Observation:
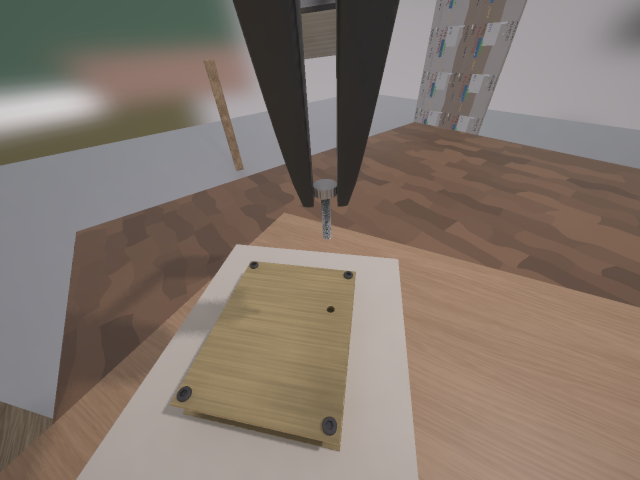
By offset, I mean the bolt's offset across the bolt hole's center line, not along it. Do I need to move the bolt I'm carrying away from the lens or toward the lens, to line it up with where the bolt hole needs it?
I need to move it away from the lens.
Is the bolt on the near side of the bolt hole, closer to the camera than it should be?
Yes
